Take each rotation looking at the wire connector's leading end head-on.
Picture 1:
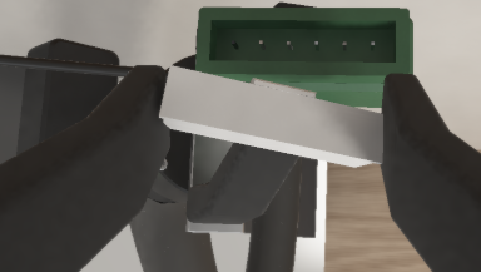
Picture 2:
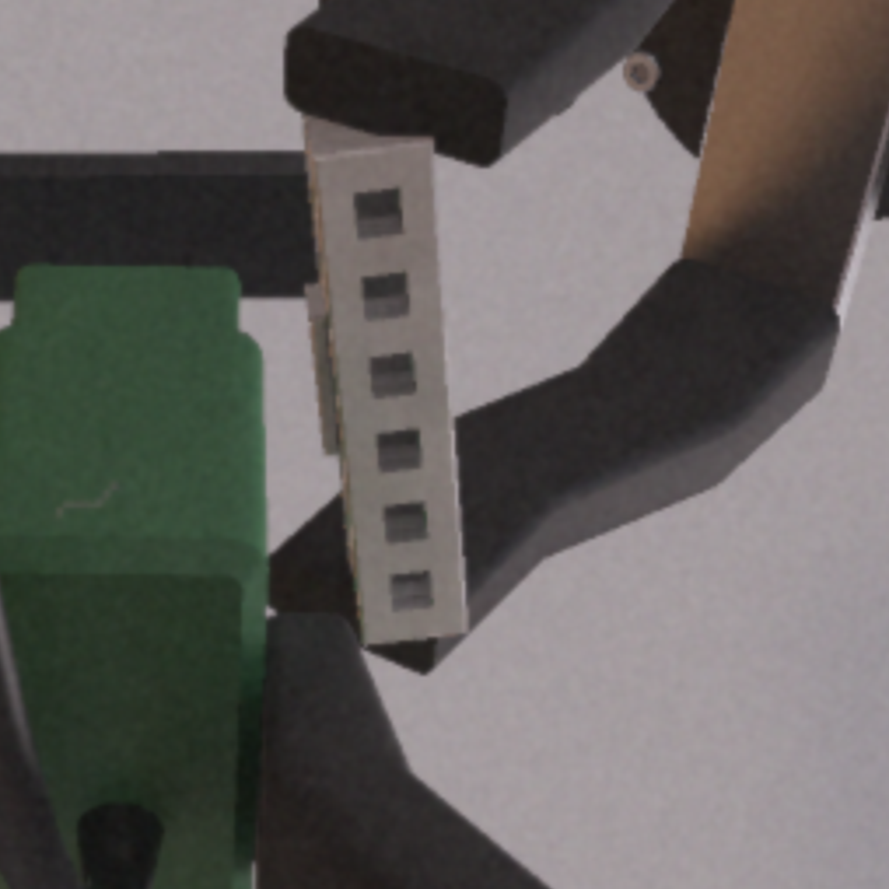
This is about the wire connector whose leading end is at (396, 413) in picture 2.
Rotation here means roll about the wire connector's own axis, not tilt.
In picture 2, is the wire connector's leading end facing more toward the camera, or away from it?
Toward
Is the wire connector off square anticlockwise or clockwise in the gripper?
Anticlockwise
